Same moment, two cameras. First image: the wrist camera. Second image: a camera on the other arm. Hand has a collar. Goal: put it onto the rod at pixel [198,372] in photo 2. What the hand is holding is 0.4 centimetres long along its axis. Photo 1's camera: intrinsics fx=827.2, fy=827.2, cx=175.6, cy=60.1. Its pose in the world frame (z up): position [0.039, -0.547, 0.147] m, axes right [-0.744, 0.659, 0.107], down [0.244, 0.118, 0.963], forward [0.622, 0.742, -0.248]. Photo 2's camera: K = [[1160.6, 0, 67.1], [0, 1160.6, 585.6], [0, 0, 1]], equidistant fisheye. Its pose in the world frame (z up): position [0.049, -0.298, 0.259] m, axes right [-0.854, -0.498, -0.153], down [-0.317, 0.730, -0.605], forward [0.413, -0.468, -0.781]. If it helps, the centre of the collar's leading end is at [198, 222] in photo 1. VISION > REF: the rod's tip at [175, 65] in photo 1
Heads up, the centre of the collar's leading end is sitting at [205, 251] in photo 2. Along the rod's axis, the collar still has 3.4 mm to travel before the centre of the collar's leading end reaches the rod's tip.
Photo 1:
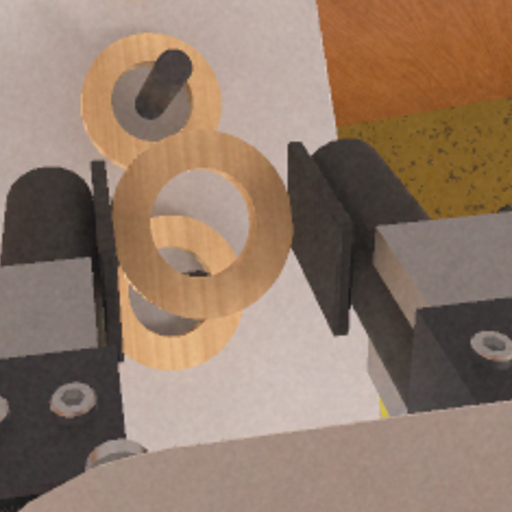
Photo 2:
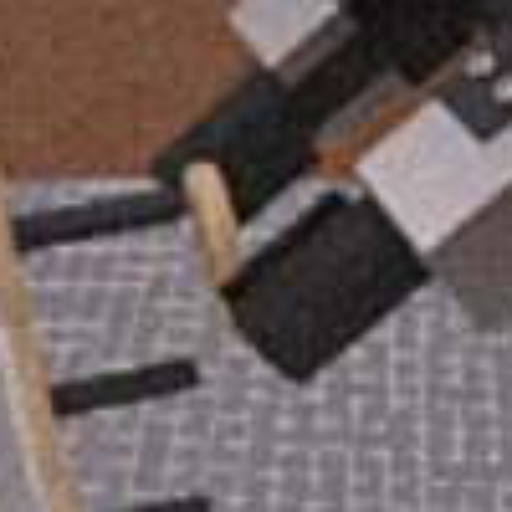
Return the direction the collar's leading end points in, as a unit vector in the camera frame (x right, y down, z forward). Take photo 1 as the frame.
[-0.19, 0.20, 0.96]
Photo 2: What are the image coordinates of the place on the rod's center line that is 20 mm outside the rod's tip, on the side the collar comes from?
[300, 352]
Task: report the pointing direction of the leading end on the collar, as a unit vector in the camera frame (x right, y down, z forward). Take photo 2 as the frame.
[-0.97, 0.24, 0.09]
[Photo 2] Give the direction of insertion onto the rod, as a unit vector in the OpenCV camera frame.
[-0.98, 0.21, 0.03]
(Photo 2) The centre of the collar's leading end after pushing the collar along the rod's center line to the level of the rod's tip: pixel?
[186, 255]
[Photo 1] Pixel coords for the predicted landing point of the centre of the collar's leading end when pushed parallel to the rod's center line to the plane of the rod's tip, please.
[194, 224]
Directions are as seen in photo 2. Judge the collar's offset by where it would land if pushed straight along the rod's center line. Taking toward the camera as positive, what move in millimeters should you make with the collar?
-18 mm
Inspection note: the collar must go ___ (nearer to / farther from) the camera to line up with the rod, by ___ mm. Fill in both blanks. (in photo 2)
Farther from, 18 mm
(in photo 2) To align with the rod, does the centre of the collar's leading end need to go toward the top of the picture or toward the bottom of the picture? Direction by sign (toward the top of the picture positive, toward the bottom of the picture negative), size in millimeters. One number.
-21
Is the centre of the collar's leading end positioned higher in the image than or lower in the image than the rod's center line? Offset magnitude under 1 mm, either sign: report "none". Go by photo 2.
higher
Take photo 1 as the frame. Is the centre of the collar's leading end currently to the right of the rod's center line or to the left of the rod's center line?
right
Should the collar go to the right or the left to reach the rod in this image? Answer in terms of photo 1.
The left
